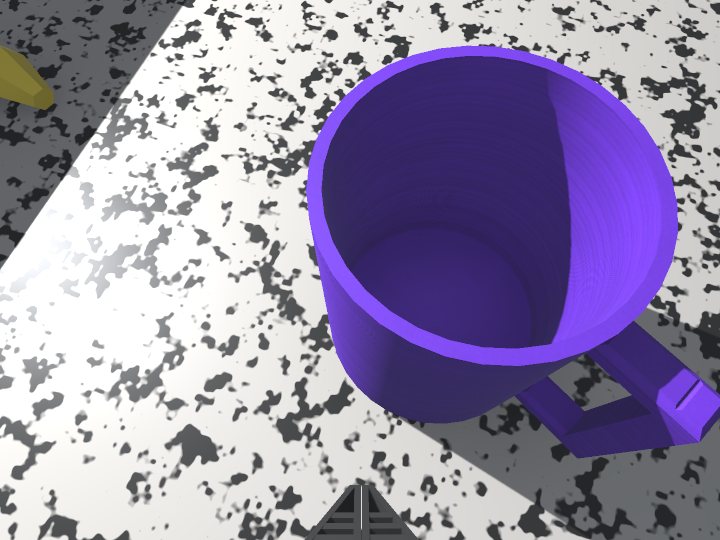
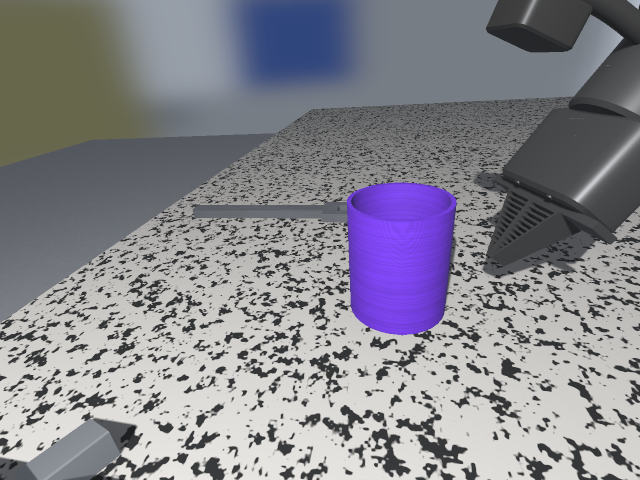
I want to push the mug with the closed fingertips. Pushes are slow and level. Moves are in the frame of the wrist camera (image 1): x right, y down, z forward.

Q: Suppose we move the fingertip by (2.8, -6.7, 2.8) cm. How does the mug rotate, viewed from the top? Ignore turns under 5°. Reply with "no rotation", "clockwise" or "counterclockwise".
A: clockwise
